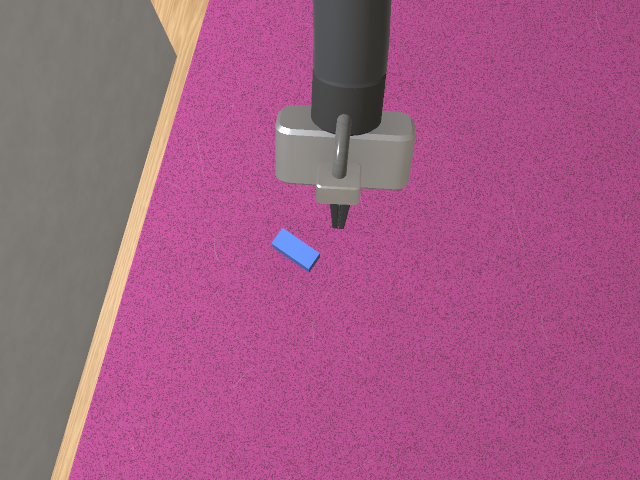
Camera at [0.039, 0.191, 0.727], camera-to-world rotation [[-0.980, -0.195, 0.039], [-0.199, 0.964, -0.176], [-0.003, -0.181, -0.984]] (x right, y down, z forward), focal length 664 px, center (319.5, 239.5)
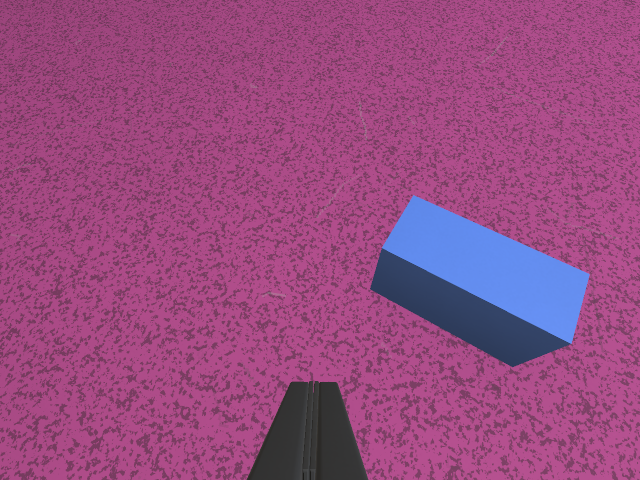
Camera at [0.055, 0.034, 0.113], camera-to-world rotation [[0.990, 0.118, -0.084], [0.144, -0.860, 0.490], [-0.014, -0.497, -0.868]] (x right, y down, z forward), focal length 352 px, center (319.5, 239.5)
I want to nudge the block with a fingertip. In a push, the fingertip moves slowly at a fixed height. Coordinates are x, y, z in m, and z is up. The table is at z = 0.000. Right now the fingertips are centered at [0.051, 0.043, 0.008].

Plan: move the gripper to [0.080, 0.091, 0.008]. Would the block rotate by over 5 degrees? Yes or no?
Yes

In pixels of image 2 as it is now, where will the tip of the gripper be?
[423, 257]
